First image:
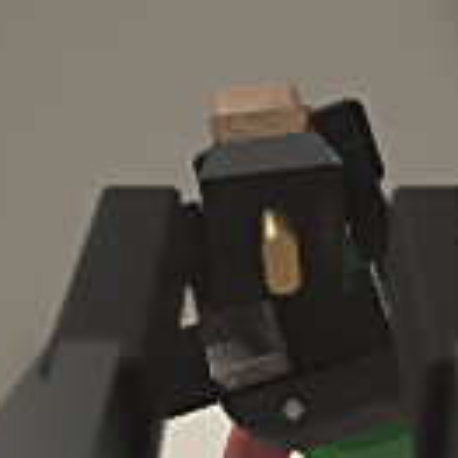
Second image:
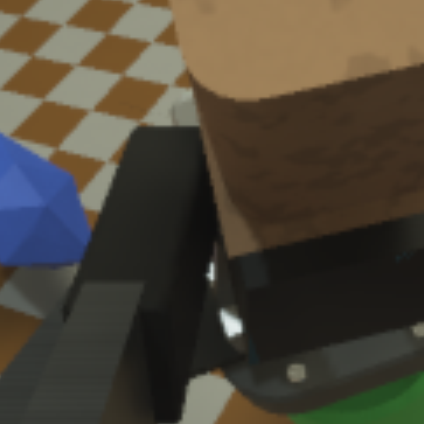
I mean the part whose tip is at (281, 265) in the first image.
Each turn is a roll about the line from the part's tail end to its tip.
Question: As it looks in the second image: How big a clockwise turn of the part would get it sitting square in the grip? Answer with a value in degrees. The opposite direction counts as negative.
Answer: +13.7

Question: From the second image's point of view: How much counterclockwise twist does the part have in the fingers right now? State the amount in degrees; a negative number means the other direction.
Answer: +13.7

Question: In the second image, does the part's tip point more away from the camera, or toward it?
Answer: Away

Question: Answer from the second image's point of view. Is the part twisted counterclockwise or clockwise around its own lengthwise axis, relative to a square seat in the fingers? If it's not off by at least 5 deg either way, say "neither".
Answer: Counterclockwise

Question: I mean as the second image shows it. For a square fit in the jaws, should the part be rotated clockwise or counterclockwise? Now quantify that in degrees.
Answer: 13.7 deg clockwise
